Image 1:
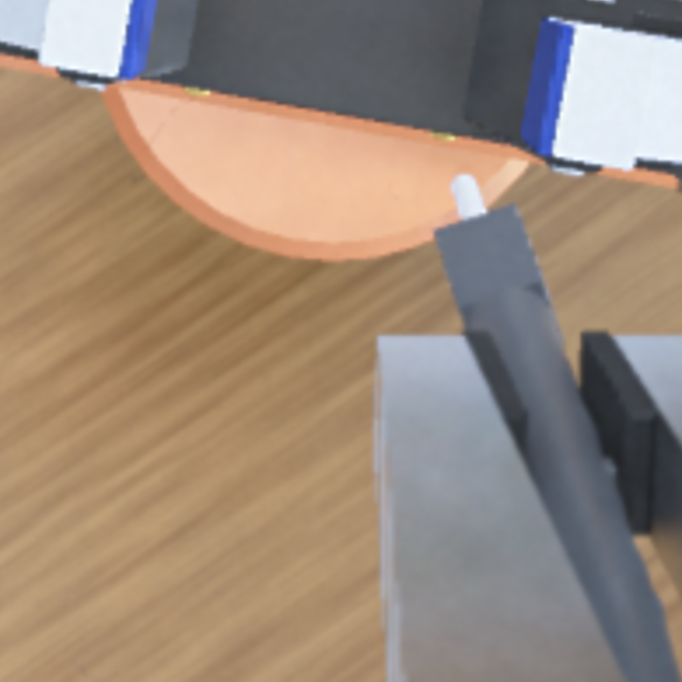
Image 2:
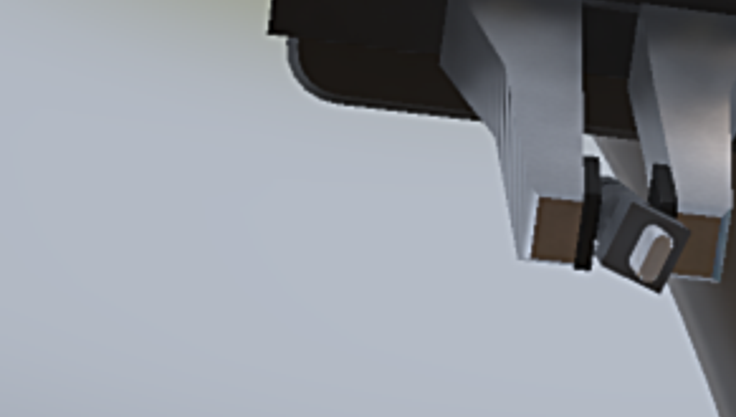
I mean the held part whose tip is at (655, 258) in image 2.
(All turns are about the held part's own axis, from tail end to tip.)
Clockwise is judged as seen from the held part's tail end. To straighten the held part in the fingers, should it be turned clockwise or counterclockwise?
clockwise
